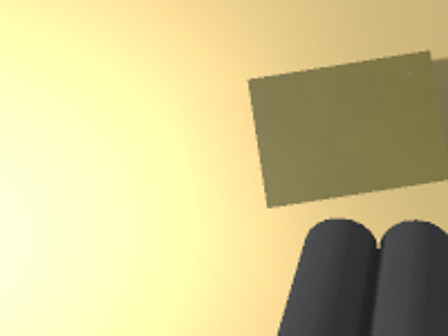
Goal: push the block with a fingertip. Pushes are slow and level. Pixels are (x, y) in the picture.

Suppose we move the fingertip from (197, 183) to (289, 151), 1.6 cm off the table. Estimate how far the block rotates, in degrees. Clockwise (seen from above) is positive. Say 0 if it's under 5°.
0
